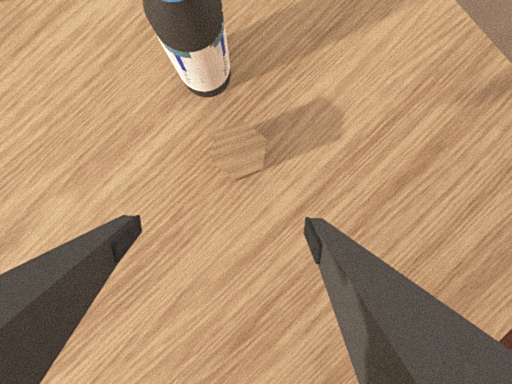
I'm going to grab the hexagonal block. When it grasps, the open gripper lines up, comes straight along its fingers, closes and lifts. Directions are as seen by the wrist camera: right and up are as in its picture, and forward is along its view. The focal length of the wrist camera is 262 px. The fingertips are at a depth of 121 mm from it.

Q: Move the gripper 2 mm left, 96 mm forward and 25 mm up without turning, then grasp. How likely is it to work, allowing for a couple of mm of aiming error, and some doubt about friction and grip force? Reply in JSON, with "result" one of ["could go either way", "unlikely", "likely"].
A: {"result": "unlikely"}

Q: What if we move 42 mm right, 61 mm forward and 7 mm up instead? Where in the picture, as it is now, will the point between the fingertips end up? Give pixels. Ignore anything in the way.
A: [294, 203]

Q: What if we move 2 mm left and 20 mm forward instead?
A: [224, 219]

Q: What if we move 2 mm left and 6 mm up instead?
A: [218, 210]

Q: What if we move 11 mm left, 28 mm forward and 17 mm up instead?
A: [209, 188]

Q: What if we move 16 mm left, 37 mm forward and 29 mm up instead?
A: [204, 169]

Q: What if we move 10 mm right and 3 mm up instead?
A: [245, 217]

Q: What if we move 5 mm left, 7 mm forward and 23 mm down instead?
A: [216, 270]

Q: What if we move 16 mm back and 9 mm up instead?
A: [218, 207]
